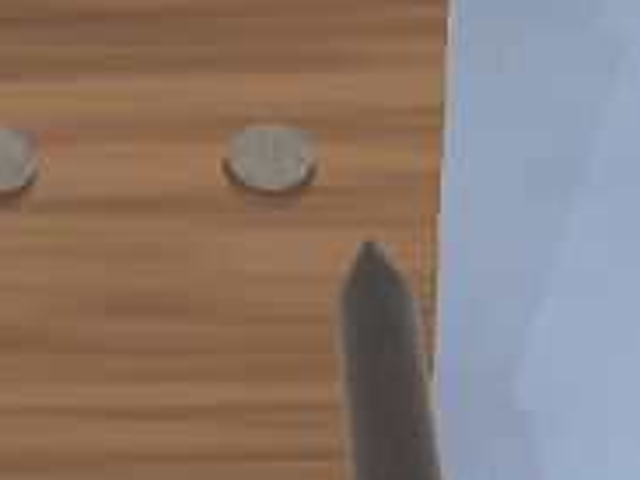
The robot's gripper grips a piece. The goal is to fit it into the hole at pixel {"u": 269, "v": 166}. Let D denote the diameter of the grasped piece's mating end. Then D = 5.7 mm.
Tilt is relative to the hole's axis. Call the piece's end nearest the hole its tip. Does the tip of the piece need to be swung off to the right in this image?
Yes.
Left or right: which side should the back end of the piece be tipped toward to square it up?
Left
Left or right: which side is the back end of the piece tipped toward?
Right
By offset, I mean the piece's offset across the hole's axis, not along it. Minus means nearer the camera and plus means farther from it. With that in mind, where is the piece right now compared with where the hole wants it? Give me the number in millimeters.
-3 mm
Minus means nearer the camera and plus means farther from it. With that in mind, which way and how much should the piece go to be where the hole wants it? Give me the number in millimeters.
+3 mm
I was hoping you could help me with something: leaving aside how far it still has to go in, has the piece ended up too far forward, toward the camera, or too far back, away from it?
forward
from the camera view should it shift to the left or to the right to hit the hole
to the left
